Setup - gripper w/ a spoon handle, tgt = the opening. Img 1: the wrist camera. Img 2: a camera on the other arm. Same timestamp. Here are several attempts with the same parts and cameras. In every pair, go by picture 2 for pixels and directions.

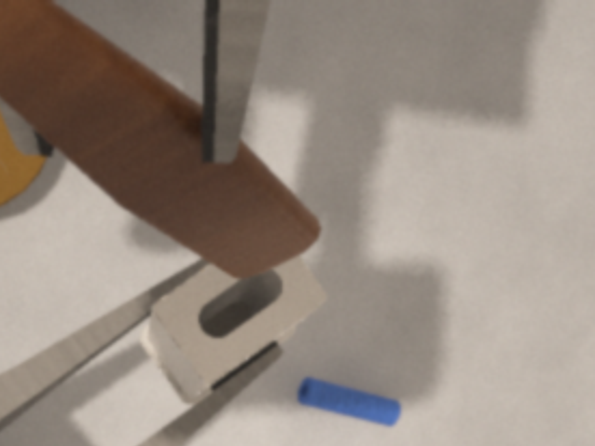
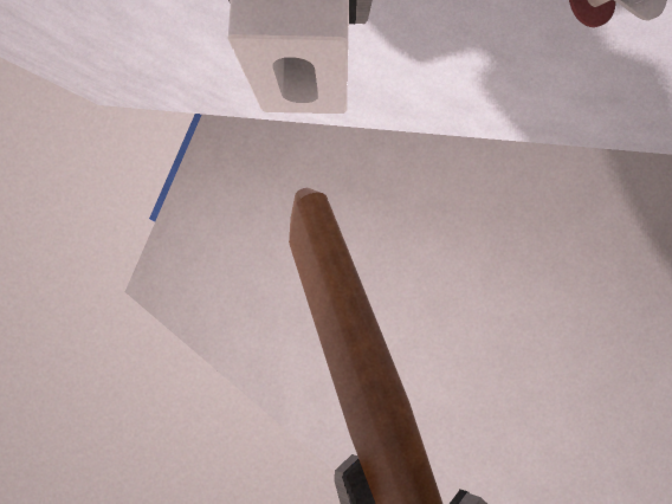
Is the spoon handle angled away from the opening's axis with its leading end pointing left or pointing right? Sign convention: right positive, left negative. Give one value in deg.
-17

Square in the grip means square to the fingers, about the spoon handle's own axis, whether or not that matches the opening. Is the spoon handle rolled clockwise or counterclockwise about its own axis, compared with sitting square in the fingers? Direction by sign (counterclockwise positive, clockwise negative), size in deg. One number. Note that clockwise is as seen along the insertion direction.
20

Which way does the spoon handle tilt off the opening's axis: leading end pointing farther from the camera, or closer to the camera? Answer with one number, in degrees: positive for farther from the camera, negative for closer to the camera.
27

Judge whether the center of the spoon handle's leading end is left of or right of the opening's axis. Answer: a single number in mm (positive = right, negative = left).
2
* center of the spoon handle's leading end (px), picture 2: x=301, y=205
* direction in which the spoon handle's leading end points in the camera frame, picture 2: [-0.33, -0.78, 0.53]
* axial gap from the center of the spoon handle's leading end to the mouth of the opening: 22 mm

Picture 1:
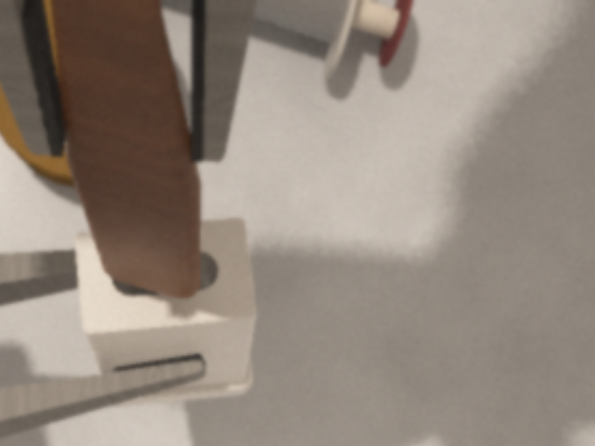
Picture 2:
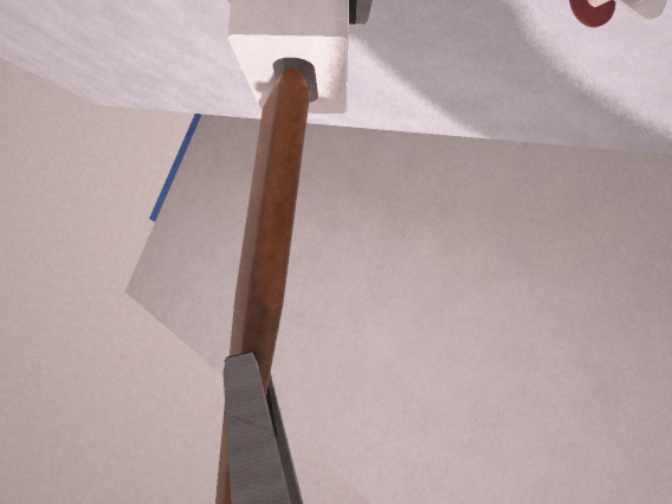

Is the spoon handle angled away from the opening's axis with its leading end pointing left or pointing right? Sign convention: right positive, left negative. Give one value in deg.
5

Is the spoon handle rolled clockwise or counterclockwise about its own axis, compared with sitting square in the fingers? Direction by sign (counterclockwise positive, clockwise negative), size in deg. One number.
-15

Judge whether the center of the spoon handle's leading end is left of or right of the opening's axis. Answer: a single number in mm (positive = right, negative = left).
-2
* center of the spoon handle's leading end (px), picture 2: x=287, y=80
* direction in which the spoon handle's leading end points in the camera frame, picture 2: [0.11, -0.98, 0.17]
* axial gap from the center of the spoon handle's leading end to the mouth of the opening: 1 mm
